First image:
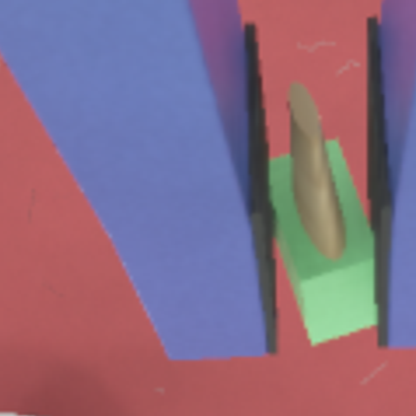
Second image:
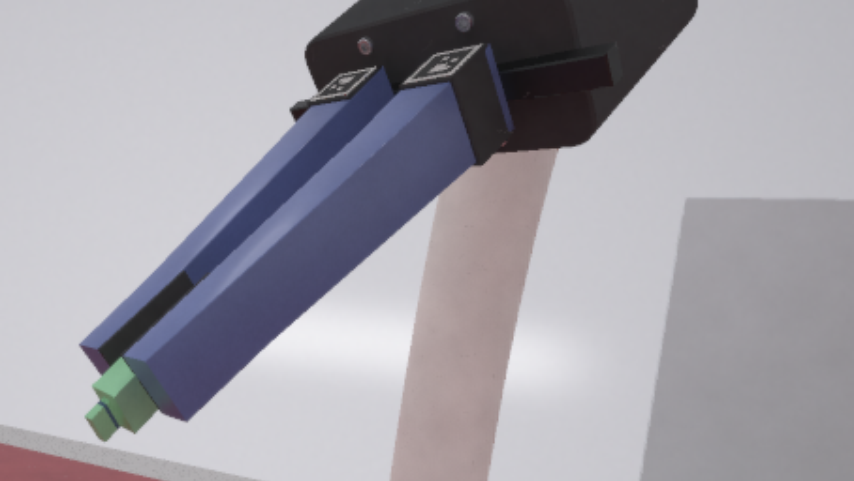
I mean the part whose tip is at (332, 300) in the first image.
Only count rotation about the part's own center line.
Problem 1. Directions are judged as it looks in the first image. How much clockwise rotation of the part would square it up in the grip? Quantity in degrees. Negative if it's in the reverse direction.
15
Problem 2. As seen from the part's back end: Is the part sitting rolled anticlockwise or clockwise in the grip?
anticlockwise
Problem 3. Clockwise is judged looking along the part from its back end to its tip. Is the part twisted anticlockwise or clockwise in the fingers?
anticlockwise
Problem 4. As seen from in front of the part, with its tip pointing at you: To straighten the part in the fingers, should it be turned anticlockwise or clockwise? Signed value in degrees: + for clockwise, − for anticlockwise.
-15
